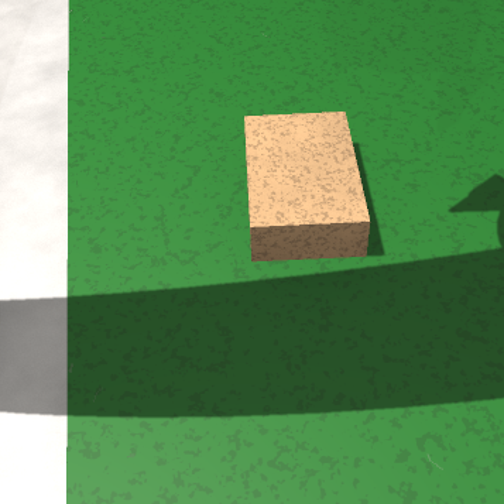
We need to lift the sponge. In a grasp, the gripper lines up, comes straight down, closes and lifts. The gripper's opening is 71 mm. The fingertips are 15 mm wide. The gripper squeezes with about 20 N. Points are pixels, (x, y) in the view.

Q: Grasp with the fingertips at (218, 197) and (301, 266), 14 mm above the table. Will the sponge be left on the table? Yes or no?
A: Yes
